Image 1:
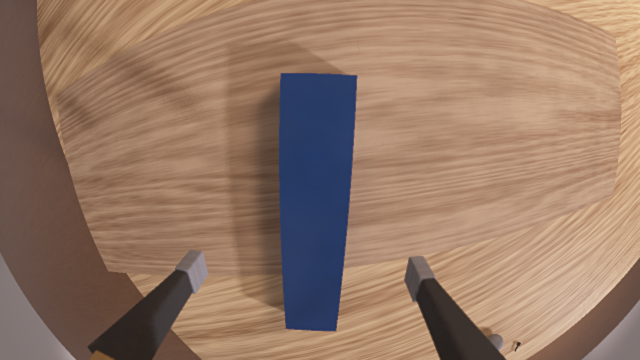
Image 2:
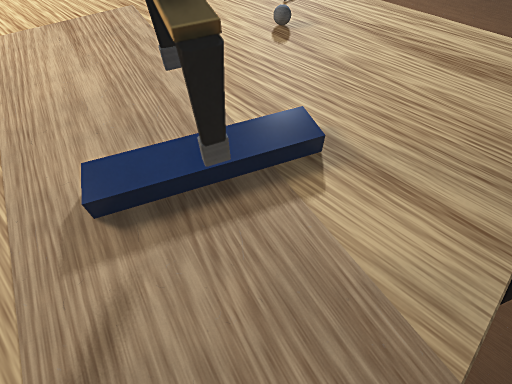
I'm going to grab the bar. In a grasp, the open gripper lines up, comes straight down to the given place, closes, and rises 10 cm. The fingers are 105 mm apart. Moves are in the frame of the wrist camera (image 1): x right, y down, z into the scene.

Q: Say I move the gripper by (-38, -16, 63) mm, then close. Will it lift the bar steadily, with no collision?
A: No.

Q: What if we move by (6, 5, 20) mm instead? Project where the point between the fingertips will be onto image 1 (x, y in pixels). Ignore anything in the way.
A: (315, 266)

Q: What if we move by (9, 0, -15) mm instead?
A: (322, 282)
